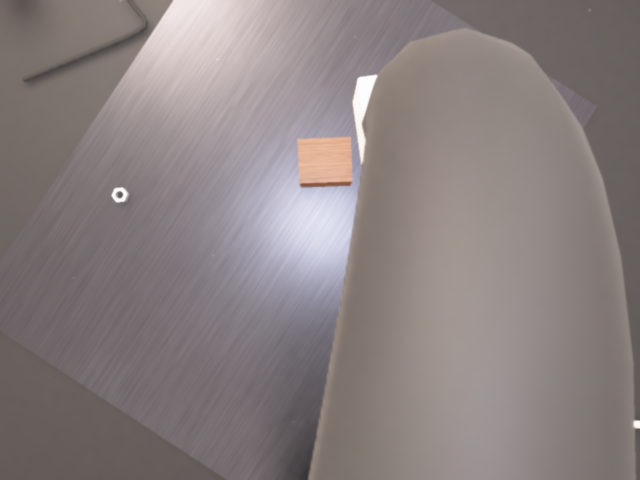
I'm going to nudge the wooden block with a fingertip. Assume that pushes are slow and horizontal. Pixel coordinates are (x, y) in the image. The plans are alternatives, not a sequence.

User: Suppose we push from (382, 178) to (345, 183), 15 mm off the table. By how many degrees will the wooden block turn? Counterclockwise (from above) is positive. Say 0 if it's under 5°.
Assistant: -9

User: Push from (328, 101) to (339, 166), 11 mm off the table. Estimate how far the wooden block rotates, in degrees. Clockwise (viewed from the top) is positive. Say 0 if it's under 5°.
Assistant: 41
